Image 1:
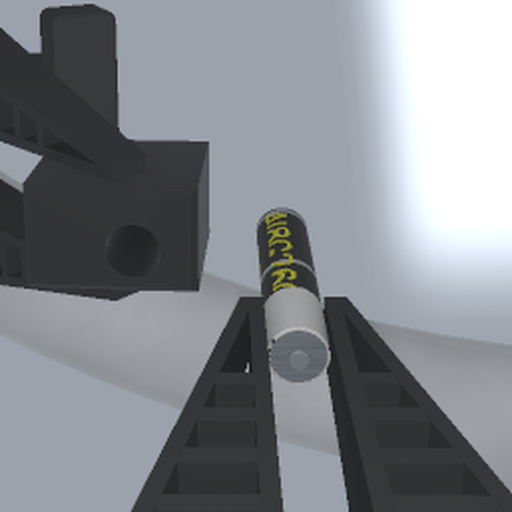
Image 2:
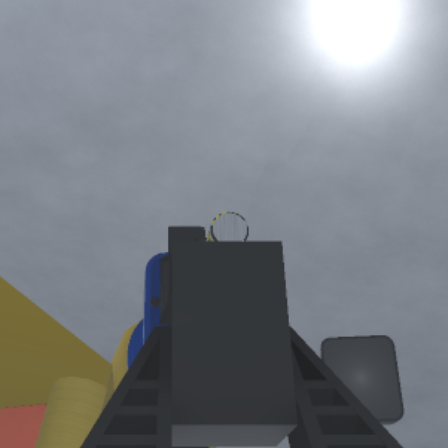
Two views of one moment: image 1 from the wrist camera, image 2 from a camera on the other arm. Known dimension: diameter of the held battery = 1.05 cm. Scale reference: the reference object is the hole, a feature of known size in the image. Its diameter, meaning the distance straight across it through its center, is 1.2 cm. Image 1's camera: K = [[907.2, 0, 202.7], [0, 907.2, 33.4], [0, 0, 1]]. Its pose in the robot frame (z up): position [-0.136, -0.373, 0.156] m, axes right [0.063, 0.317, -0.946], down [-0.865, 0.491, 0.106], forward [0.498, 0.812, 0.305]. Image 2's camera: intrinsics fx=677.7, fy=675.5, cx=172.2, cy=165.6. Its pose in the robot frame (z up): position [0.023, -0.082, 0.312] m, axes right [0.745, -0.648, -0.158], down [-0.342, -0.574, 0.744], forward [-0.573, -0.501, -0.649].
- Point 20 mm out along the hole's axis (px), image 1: x=116, y=296
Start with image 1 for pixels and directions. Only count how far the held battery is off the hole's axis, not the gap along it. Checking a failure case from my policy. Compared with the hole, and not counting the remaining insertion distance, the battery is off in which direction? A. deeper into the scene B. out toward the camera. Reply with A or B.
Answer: B
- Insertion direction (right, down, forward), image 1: [0.08, -0.20, 0.98]
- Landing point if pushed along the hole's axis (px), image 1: x=281, y=228
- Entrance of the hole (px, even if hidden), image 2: x=211, y=344
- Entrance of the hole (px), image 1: x=132, y=251
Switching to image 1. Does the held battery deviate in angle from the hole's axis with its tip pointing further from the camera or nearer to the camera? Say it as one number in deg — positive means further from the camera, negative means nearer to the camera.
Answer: -2.6
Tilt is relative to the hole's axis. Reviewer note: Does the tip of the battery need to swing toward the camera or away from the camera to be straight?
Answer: The tip needs to swing 2.6° away from the camera.
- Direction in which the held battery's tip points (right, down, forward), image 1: [0.02, -0.26, 0.97]
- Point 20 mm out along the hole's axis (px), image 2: x=207, y=363
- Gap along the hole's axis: 0.6 mm
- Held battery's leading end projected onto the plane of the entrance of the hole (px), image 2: x=230, y=228
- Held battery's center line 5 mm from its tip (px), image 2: x=227, y=235
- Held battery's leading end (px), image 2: x=229, y=229
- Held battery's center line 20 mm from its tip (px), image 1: x=288, y=279
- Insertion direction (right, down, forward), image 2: [0.00, -0.49, -0.87]
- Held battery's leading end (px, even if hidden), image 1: x=281, y=230
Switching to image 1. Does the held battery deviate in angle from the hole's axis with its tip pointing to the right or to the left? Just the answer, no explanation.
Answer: Left
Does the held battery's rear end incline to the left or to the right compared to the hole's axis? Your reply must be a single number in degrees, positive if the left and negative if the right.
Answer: -4.1
